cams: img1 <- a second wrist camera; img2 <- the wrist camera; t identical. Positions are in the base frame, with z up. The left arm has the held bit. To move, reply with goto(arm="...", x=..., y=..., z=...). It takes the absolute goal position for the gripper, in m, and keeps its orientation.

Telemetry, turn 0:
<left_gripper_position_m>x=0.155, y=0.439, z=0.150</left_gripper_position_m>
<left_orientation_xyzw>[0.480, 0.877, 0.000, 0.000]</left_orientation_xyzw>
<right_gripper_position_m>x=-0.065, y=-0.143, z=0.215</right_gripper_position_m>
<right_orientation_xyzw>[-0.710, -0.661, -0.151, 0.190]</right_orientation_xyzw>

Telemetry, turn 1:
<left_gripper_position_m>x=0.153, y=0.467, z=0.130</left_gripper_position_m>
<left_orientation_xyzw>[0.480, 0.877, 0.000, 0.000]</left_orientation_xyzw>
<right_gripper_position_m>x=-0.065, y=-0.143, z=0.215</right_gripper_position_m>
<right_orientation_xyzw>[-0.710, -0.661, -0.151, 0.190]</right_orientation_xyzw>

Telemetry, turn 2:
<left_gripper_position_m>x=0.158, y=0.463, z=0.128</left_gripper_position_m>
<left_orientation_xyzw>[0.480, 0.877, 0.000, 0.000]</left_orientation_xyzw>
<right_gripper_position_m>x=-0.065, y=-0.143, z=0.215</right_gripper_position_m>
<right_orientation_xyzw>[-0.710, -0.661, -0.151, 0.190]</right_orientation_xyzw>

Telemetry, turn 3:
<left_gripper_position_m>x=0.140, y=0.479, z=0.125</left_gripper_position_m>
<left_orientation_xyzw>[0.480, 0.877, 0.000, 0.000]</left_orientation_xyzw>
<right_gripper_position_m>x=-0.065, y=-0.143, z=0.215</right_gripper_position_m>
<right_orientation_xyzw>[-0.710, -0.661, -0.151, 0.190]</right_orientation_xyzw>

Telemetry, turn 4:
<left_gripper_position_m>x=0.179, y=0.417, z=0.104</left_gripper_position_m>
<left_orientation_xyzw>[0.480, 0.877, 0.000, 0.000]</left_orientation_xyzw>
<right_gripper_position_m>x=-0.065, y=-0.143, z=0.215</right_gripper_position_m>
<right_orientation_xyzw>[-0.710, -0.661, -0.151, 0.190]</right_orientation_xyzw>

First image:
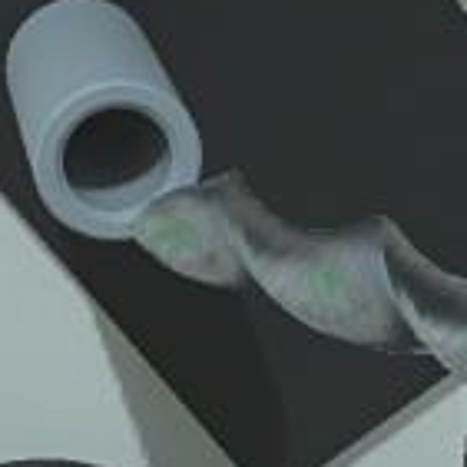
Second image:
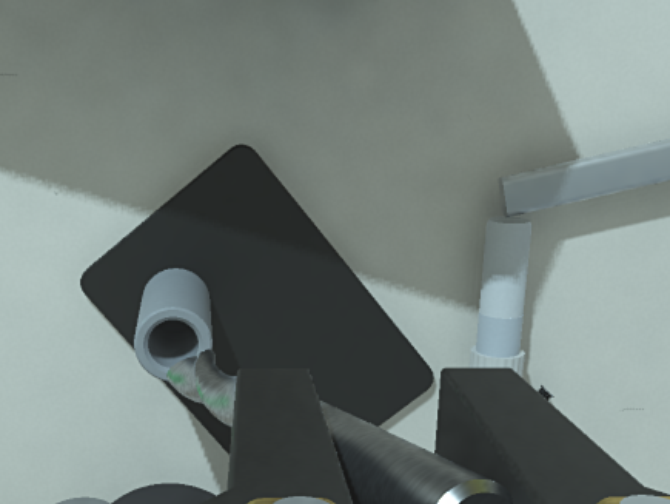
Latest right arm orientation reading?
[-0.710, -0.661, -0.151, 0.190]
